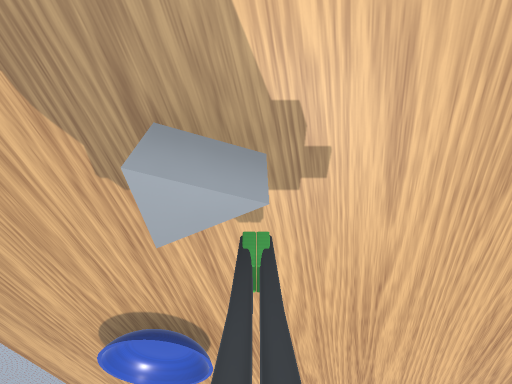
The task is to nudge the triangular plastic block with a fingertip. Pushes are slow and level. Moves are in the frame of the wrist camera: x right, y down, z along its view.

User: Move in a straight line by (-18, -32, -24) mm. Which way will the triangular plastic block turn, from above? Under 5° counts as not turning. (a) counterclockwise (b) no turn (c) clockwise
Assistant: a
